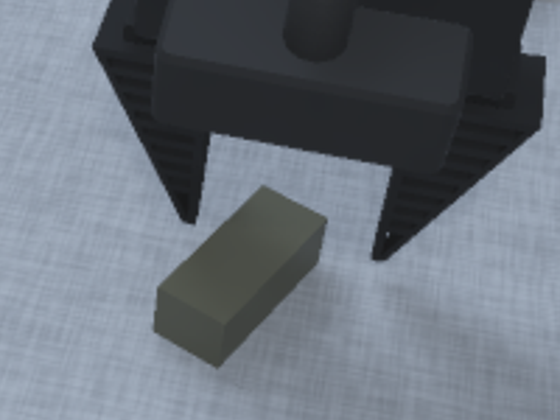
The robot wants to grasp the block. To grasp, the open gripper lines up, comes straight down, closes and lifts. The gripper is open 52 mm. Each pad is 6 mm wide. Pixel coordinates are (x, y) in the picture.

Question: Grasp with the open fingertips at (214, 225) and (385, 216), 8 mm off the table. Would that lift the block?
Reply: No
